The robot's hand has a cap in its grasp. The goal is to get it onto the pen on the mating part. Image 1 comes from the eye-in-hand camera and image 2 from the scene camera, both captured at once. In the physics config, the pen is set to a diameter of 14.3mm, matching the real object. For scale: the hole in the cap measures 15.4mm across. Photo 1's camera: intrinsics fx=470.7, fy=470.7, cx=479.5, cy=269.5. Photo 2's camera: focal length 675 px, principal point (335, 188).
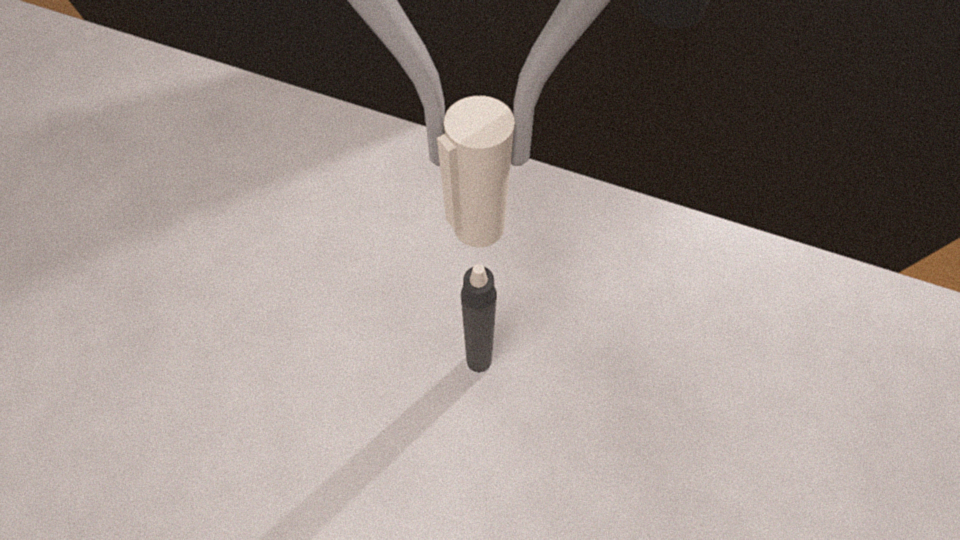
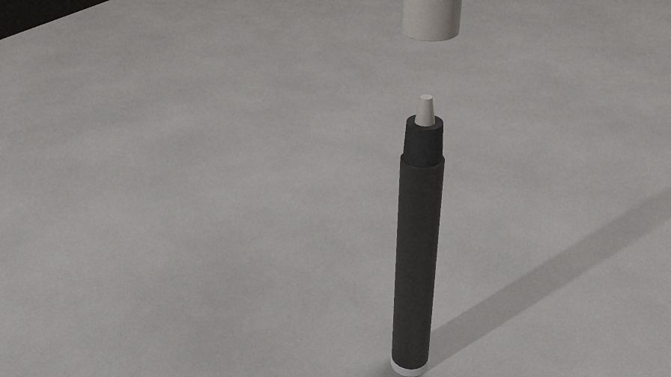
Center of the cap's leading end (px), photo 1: (479, 225)
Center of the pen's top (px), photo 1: (478, 268)
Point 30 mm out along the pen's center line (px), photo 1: (478, 227)
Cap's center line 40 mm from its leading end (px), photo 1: (479, 146)
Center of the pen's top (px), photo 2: (426, 96)
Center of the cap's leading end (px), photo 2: (430, 32)
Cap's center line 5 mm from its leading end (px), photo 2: (431, 16)
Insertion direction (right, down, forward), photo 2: [0.01, 0.85, 0.53]
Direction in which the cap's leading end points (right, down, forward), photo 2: [0.01, 0.85, 0.52]
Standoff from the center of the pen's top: 24.3 mm
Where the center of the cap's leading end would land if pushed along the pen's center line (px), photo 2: (426, 102)
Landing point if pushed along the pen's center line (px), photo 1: (479, 259)

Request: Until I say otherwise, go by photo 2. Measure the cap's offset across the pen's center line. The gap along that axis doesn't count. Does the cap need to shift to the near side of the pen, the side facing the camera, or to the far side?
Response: far

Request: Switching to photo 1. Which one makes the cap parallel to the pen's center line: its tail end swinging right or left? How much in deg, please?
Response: 0°
